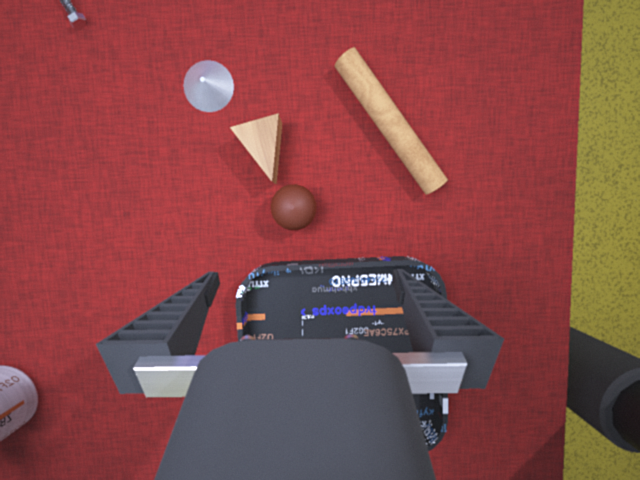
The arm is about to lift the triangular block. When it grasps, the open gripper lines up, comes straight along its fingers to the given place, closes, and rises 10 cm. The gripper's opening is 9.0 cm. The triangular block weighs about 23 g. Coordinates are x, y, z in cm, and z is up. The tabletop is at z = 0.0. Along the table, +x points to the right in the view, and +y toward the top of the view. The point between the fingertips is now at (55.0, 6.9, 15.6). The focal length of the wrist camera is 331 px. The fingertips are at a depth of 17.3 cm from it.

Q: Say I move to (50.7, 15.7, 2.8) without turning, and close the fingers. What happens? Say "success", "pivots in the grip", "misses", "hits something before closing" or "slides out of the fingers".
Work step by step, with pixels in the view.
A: Open fingertips: (210, 149) and (312, 148)
Their height above the table: 2.8 cm
Way in: clear.
The fingers overlap it by 0.7 cm from their tips.
Width at the pads: 2.6 cm
Once gripped, the pads press on it about 20° from head-on.
Weight: about 23 g
Center of mass: (263, 144)
The pads can hold that.
Answer: success

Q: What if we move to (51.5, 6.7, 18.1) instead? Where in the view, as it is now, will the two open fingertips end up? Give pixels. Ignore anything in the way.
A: (124, 292) and (326, 290)

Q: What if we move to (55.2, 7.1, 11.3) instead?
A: (242, 261) and (380, 260)

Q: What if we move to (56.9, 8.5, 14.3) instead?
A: (259, 244) and (421, 242)

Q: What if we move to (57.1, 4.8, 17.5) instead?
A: (253, 330) and (444, 328)

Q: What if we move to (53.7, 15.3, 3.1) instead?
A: (244, 154) and (347, 153)

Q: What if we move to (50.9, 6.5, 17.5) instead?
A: (119, 294) and (314, 292)

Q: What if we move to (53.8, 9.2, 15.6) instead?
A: (195, 234) and (370, 232)

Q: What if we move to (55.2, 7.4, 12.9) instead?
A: (236, 260) and (386, 258)
